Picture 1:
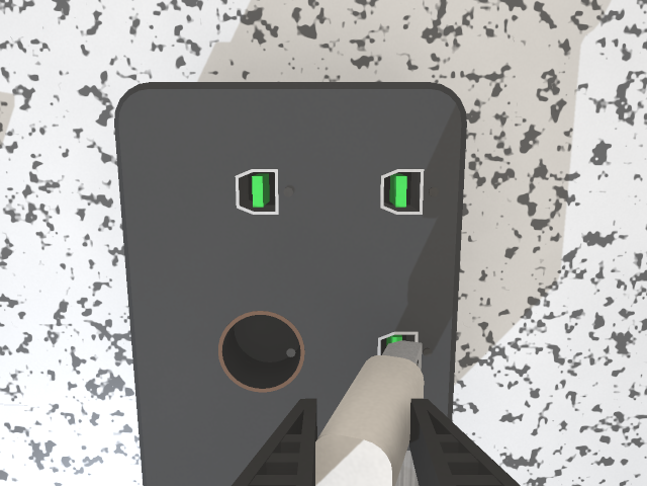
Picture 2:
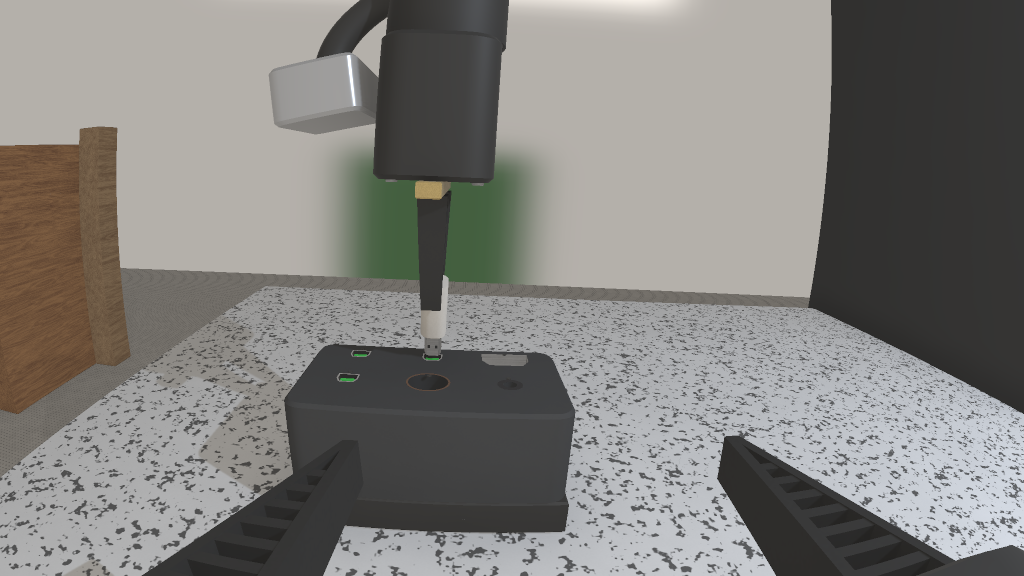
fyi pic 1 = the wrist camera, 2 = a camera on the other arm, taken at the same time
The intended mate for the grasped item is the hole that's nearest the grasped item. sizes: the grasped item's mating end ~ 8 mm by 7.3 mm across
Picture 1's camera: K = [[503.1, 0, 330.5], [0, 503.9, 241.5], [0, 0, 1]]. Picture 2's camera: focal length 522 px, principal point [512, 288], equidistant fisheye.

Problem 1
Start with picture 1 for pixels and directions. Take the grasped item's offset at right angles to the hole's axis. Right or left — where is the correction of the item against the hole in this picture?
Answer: Left
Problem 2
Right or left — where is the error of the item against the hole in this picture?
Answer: Right
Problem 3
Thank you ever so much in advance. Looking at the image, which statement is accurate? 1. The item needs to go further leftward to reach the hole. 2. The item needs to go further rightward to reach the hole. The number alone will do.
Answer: 1
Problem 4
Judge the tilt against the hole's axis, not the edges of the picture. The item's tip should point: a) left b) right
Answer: a
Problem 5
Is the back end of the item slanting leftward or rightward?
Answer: It slants leftward.
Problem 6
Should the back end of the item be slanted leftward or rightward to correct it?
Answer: It should be slanted rightward.
